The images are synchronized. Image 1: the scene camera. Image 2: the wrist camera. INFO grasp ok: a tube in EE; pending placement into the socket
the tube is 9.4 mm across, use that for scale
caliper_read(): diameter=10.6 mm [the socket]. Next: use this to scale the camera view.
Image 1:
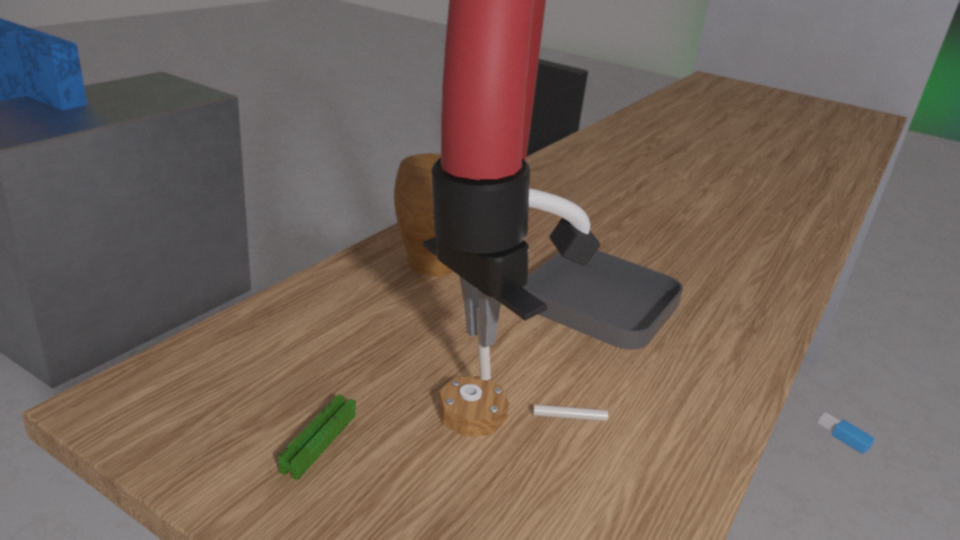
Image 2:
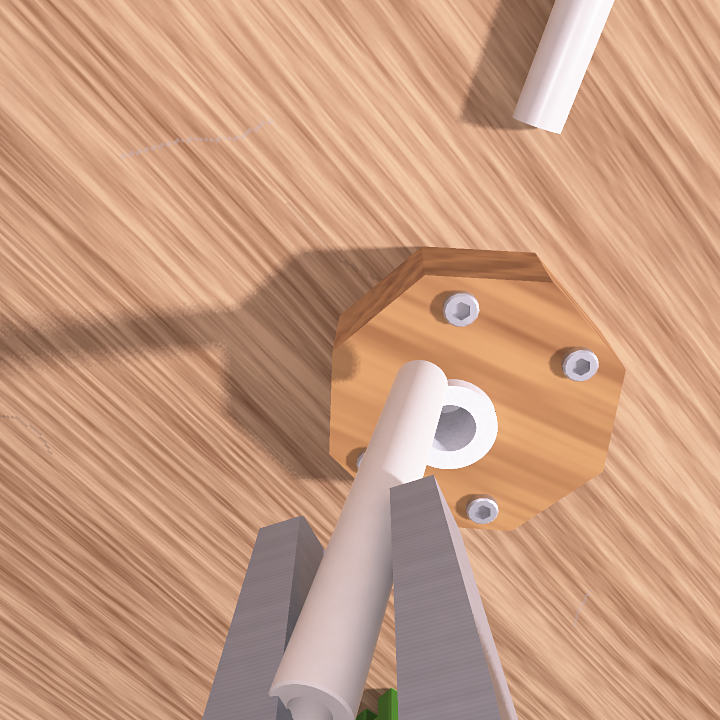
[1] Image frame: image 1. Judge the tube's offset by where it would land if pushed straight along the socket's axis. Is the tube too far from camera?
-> Yes
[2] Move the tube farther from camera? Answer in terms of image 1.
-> No
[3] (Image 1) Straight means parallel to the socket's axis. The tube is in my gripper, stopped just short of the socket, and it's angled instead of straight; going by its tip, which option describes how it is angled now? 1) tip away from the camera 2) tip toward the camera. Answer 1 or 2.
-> 2
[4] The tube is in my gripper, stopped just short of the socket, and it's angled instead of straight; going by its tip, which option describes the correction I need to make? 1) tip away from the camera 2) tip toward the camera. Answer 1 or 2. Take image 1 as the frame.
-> 1
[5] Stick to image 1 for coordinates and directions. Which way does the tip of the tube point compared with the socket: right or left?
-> Right
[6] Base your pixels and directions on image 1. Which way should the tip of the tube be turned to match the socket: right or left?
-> Left
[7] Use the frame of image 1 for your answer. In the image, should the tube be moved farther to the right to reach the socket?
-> No
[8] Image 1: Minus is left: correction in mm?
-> -11 mm
